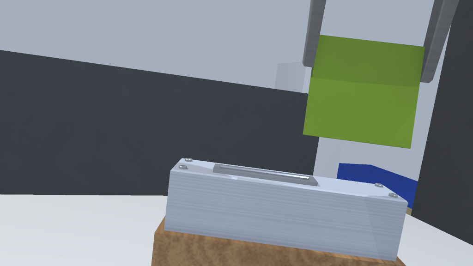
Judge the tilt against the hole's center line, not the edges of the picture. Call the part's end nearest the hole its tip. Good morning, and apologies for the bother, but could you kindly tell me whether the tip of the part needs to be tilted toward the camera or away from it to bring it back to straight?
Away

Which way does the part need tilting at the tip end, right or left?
Left

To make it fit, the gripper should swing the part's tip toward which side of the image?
Left

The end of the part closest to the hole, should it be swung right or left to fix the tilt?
It should be swung left.

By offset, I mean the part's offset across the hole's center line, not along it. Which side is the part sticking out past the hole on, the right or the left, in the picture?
right

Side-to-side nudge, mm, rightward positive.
-42.2 mm

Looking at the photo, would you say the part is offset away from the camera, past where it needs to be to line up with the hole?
No

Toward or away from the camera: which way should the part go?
Away from the camera
